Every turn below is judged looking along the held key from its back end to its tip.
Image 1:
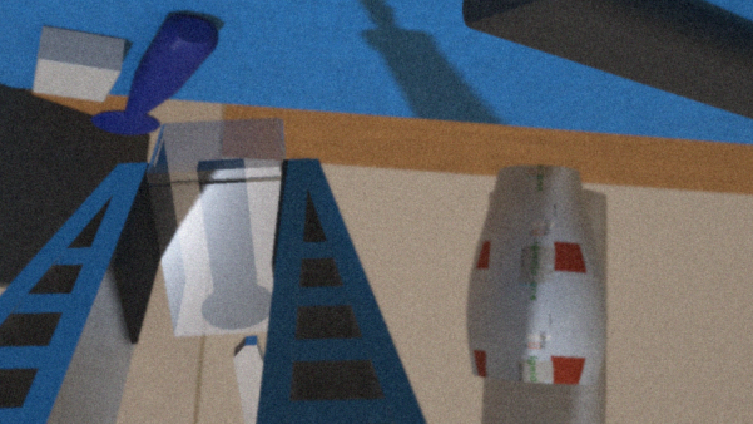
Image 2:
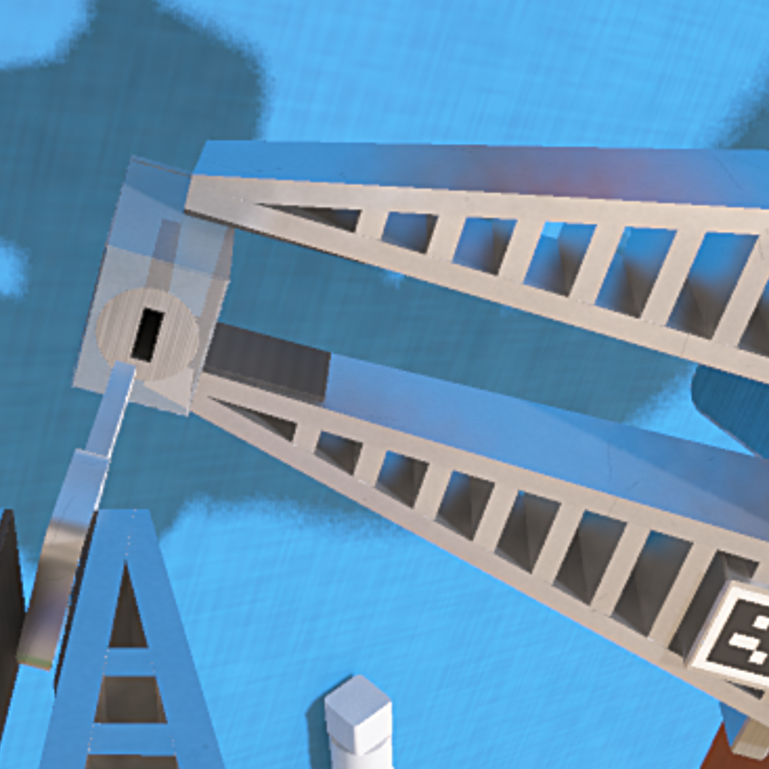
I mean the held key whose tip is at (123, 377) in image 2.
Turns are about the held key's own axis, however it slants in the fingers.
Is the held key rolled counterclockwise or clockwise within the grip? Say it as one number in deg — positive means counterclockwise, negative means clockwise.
-16

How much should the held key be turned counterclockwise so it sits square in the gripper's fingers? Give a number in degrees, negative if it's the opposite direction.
16
